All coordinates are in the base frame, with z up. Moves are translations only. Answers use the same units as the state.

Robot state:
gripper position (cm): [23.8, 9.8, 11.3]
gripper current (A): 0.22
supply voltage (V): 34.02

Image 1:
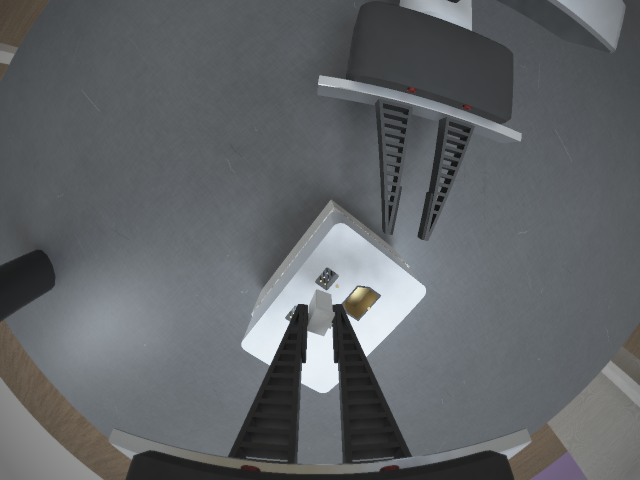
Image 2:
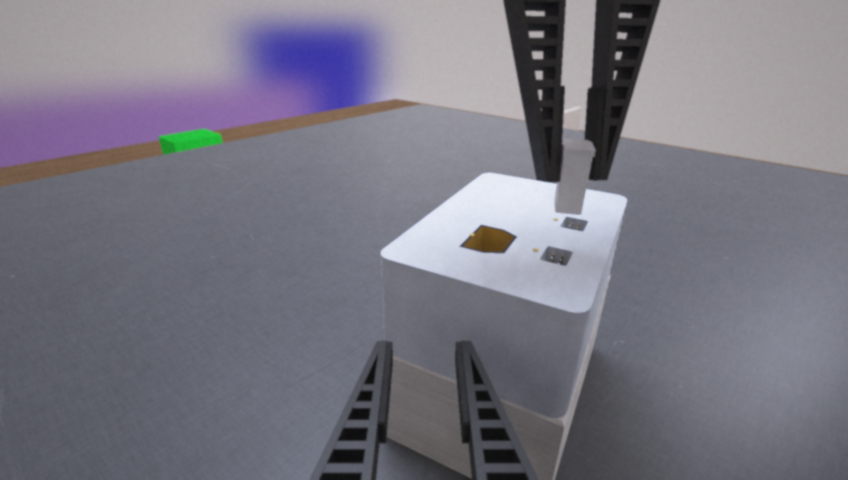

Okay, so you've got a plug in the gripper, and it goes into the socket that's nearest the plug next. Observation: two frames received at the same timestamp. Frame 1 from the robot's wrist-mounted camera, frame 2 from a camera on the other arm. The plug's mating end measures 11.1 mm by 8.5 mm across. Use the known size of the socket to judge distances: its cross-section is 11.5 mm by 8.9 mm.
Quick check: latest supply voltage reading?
34.02 V
